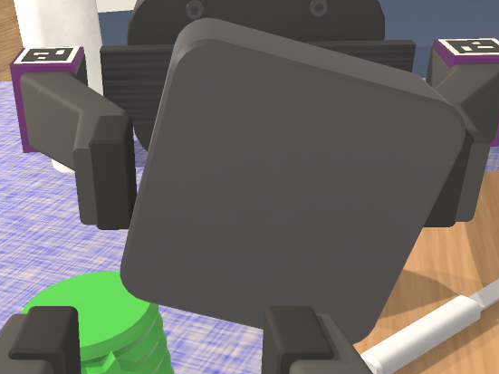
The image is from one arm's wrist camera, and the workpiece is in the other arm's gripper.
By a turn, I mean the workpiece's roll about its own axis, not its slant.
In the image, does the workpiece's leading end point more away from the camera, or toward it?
Toward
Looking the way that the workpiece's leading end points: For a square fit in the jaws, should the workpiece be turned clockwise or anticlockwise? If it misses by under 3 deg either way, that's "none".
Clockwise
